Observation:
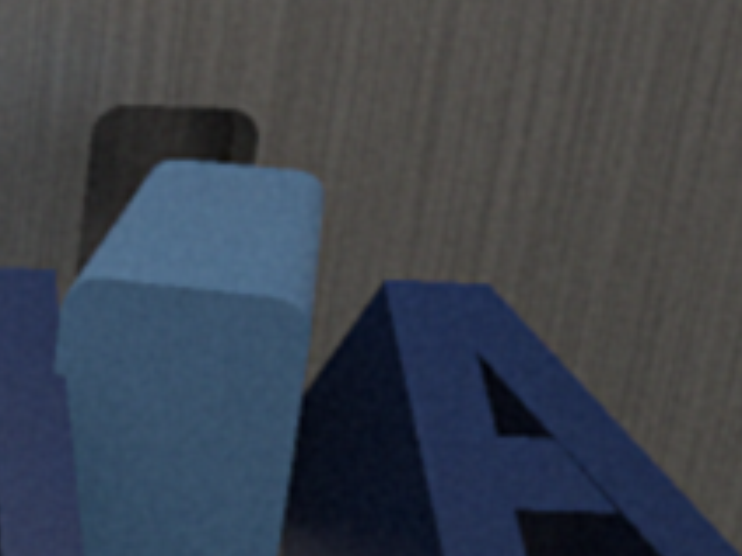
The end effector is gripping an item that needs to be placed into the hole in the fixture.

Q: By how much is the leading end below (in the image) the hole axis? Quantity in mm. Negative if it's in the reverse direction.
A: 0.9
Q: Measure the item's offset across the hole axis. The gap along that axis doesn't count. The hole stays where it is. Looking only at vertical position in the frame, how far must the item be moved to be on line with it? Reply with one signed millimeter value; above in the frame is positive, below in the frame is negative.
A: +0.9 mm
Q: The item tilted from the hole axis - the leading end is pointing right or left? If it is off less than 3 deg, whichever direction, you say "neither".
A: right
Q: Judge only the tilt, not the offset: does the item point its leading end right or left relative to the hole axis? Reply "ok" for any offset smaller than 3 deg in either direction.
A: right
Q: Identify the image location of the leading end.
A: (219,300)
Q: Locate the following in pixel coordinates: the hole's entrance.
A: (163,235)
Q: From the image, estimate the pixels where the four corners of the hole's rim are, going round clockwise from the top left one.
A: (94,103), (263,109), (228,361), (67,356)
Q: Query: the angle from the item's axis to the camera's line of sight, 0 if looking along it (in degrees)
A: 13.4
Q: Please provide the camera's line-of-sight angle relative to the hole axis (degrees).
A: 19.6
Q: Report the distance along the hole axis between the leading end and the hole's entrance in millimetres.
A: 13.6 mm
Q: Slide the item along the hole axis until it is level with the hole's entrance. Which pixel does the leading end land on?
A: (159,248)
